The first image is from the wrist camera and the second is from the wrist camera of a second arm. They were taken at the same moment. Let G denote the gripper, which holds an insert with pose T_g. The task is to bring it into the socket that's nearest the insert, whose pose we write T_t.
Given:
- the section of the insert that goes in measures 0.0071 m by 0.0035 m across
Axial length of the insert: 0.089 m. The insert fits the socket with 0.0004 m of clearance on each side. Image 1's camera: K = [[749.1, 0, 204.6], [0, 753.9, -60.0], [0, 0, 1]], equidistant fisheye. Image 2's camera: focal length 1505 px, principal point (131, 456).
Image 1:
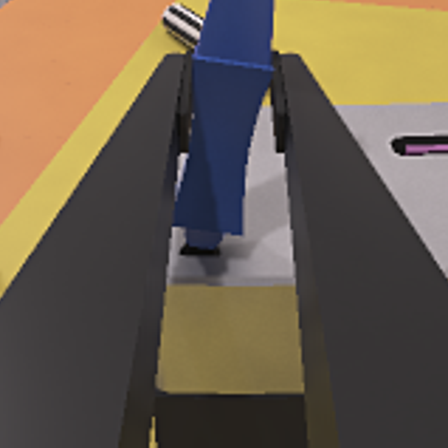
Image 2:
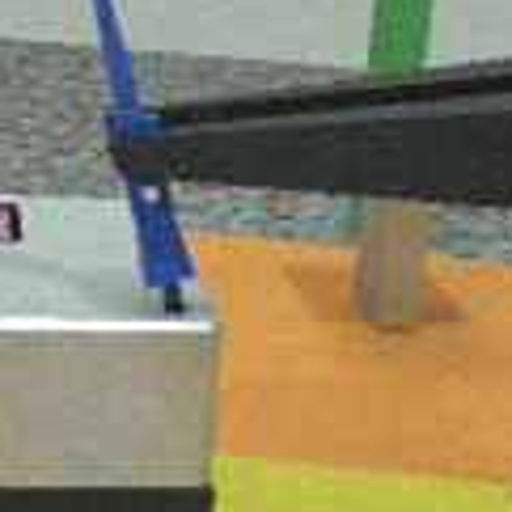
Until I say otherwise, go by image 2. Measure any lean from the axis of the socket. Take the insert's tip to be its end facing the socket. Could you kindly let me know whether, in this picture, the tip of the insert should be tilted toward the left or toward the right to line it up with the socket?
The tip should be tilted toward the left.
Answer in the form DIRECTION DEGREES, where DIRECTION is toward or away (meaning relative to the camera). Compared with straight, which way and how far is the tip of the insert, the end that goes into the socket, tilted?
toward 7
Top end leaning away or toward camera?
away
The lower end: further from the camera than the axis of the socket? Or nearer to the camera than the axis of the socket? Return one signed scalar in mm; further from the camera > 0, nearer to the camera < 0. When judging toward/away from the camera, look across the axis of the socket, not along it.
0.2
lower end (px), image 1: (201, 244)
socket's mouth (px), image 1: (200, 248)
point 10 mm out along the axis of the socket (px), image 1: (199, 206)
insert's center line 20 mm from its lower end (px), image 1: (218, 143)
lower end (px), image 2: (174, 304)
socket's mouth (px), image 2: (174, 307)
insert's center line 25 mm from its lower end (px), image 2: (143, 177)
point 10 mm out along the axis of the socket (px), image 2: (178, 257)
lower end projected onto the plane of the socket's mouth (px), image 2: (173, 307)
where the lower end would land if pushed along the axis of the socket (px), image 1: (201, 247)
